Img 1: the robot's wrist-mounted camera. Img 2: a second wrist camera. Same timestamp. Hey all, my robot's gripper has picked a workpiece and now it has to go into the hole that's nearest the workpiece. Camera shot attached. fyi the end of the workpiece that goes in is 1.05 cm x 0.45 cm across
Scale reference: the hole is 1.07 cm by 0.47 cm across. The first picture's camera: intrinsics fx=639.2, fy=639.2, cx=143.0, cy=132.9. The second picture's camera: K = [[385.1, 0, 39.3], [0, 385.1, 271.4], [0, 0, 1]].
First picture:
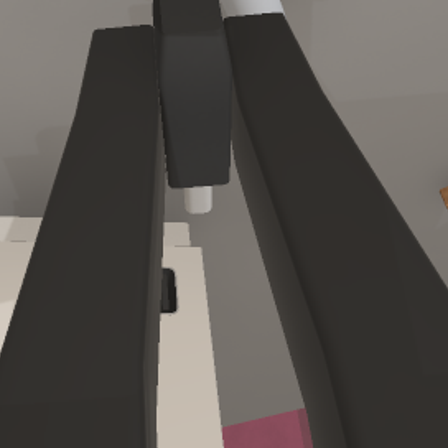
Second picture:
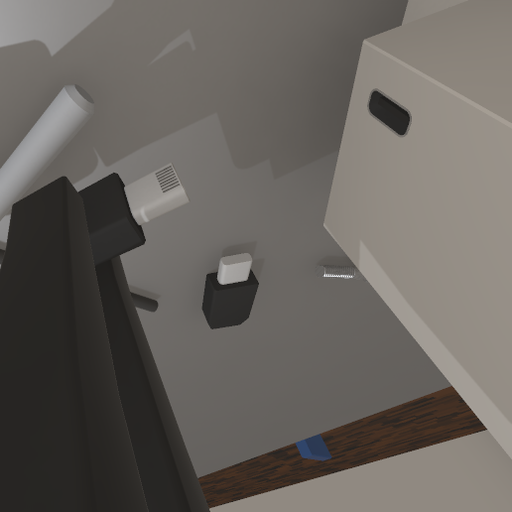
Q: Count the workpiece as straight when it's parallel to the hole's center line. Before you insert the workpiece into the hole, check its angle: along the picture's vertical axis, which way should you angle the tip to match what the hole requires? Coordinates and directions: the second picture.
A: Down
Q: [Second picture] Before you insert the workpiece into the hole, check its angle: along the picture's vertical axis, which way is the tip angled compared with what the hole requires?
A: Up
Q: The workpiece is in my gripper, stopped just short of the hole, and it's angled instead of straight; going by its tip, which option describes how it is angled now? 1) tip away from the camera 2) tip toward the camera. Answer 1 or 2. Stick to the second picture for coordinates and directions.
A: 2
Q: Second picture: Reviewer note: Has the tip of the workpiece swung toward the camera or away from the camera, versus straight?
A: The tip has swung 8° toward the camera.
